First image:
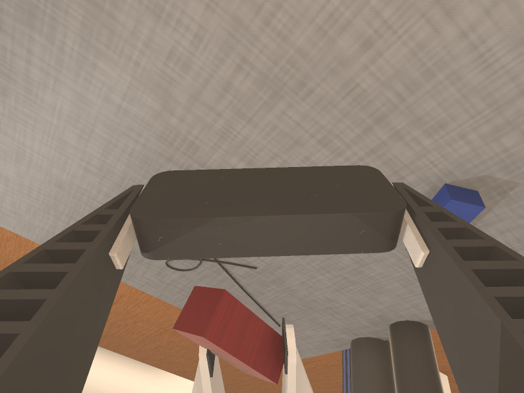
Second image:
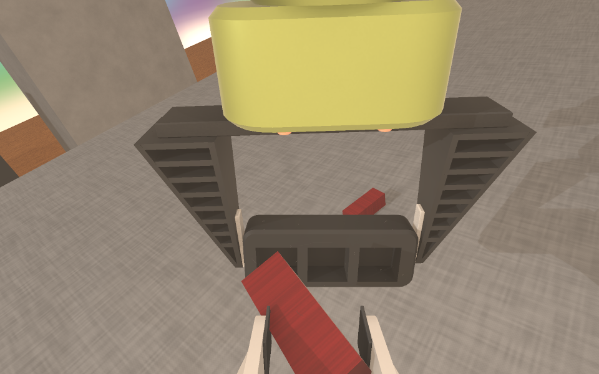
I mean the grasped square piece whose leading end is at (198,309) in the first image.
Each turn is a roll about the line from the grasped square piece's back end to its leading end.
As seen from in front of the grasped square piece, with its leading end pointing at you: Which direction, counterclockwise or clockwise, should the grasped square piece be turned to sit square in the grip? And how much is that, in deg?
Counterclockwise, 26 degrees
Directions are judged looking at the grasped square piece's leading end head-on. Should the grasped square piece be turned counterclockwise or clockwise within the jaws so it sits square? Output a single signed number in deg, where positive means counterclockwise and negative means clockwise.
26
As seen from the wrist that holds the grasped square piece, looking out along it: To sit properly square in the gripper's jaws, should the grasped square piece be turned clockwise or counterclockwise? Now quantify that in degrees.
Clockwise, 26 degrees
